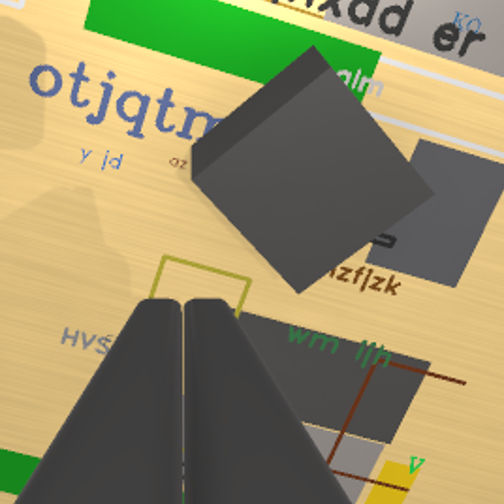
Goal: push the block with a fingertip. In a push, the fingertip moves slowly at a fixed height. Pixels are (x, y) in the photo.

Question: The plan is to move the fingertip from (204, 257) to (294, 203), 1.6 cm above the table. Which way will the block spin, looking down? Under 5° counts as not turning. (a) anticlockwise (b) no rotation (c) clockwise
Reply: a
